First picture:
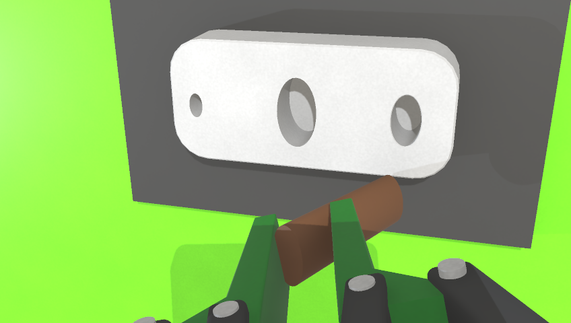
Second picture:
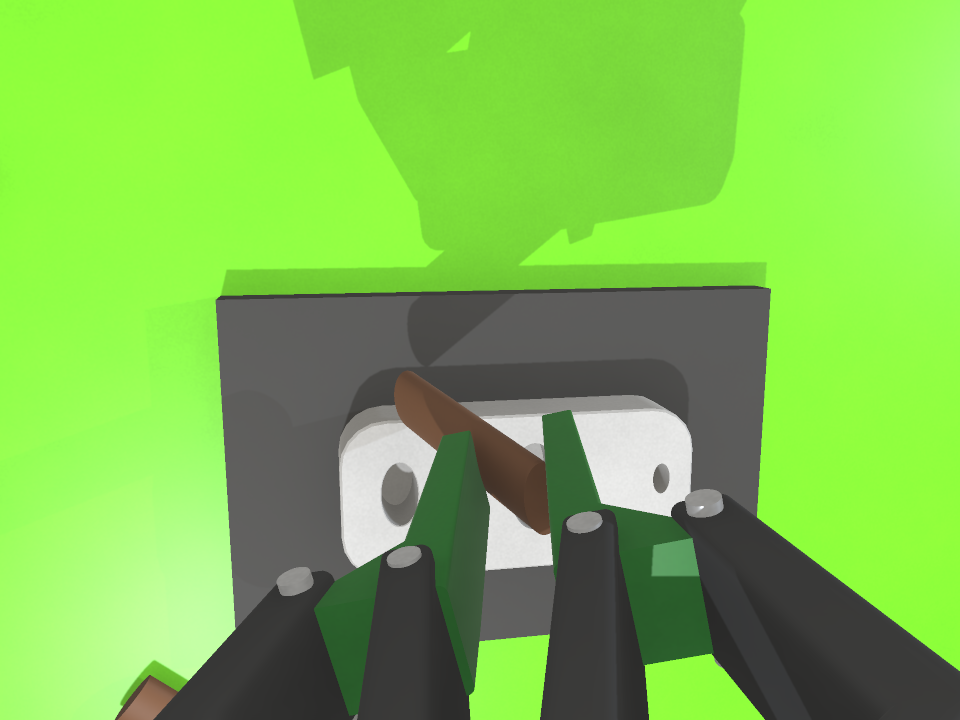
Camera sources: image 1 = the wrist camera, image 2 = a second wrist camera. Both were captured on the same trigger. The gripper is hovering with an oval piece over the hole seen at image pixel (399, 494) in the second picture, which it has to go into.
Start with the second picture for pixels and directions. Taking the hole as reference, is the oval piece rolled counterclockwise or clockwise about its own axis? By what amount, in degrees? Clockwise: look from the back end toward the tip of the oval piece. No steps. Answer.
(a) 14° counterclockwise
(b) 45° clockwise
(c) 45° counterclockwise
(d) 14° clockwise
a
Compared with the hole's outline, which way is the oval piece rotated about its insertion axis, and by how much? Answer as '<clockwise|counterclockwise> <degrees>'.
counterclockwise 14
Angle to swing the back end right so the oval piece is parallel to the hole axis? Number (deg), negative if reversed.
-17
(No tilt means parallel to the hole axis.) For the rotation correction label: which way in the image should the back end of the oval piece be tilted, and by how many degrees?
Left, 17°
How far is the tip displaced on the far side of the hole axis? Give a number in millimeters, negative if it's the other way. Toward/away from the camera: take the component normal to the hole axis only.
-21.9
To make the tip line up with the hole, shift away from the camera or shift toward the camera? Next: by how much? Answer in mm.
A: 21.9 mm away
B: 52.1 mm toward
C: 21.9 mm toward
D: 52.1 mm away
A
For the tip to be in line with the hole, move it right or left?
Left
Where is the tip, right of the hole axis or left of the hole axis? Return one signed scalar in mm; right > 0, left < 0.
9.1
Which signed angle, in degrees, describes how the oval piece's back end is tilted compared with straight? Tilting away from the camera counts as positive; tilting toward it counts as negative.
+13°
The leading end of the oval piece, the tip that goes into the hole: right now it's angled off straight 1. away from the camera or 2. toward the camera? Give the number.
2
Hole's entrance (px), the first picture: x=405, y=121
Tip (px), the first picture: x=390, y=198
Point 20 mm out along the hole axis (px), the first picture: x=398, y=145
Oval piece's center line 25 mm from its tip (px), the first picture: x=349, y=221
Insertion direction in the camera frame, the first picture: [0.27, -0.37, 0.89]
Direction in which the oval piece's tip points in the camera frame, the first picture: [0.57, -0.20, 0.79]
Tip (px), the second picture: x=411, y=400
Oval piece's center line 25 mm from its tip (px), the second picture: x=463, y=439
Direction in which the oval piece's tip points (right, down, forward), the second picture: [-0.50, -0.28, 0.82]
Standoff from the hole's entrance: 3.3 mm
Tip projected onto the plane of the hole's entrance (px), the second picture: x=409, y=396
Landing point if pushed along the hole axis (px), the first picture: x=391, y=194
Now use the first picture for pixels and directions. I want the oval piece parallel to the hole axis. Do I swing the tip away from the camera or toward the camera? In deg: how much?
4° toward
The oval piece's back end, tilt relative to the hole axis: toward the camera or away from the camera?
Toward
